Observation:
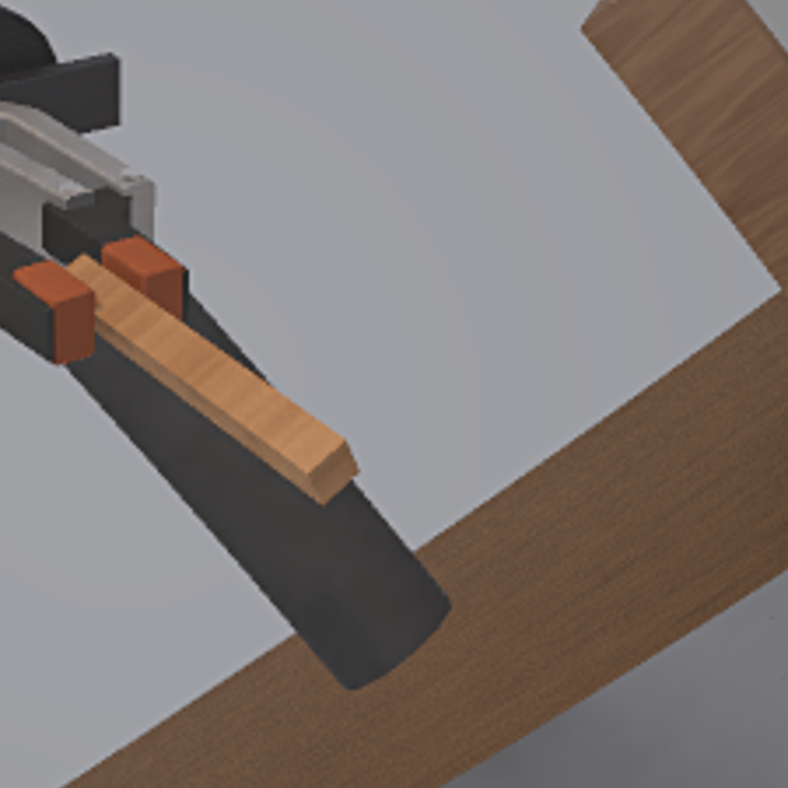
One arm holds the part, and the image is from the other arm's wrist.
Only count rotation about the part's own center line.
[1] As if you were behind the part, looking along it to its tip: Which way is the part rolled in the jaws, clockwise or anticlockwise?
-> clockwise
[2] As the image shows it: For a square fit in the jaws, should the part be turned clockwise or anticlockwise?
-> clockwise
